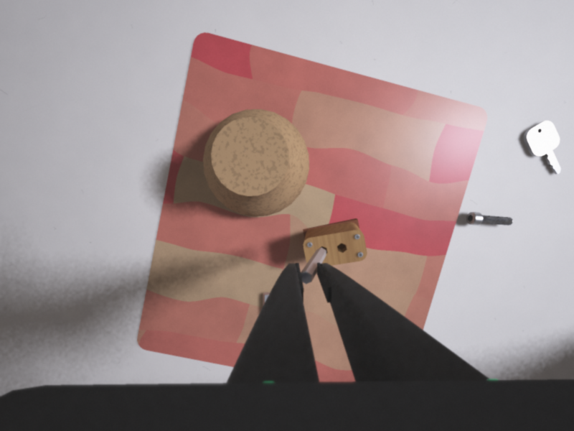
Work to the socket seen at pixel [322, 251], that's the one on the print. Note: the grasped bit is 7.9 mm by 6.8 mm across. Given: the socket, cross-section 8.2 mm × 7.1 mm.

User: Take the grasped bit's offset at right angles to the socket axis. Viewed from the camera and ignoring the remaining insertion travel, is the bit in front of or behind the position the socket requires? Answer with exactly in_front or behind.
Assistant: in_front
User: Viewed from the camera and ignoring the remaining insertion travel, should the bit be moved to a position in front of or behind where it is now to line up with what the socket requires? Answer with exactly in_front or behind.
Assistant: behind
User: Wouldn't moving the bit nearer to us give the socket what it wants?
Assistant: No
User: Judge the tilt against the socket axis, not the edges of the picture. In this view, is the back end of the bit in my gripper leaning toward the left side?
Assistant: Yes
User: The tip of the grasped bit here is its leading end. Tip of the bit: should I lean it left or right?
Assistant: Left.
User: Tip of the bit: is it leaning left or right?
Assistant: Right.
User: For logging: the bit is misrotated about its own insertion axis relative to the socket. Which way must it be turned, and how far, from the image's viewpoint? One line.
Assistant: counterclockwise 11.4 degrees
